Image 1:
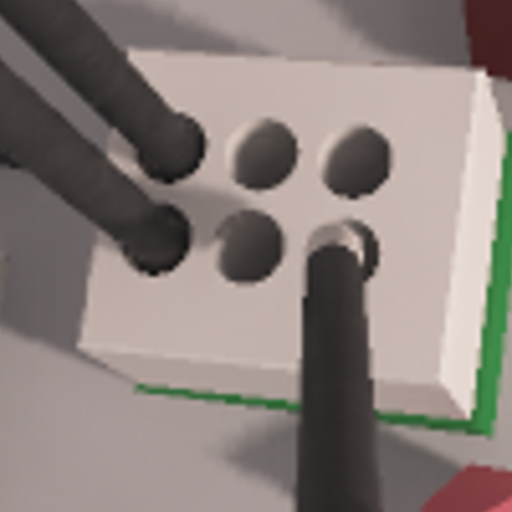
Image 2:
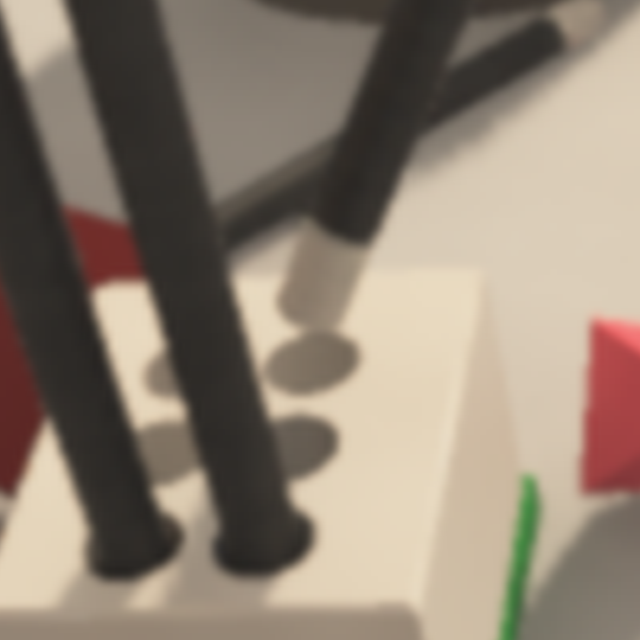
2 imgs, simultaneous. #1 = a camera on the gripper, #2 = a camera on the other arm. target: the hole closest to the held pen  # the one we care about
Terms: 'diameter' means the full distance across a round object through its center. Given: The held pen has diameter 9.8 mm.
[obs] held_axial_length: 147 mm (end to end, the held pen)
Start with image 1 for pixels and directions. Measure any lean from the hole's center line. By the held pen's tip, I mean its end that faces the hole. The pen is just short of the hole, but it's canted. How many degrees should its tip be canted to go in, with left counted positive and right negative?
-10°
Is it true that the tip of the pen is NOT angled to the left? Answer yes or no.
no
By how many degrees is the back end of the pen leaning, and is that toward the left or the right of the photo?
10°, toward the right.
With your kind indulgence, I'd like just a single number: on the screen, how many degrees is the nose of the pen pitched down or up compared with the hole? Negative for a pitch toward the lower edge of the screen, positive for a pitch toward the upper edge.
+30°
